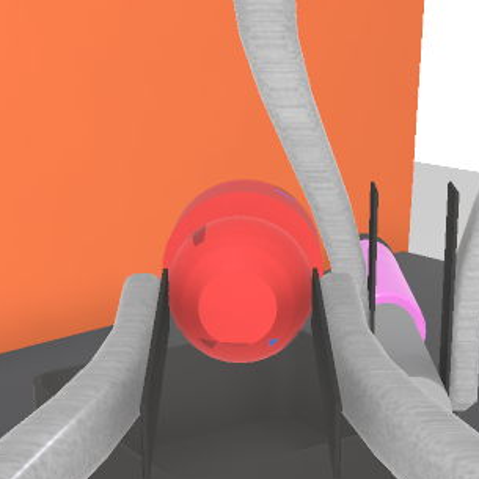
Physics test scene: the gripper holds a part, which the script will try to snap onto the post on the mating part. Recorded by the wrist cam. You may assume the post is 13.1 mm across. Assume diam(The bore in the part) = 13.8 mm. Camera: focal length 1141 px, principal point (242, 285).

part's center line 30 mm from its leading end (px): (239, 297)
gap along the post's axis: 0.0051 m
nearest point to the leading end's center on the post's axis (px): (417, 422)
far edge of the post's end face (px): (419, 447)
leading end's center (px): (245, 253)
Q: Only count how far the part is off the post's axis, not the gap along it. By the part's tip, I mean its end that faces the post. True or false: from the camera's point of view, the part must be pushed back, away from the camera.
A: True
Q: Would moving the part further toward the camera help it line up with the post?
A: No
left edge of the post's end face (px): (376, 418)
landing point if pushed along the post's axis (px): (246, 247)
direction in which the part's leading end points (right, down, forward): [0.03, -0.23, 0.97]
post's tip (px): (414, 412)
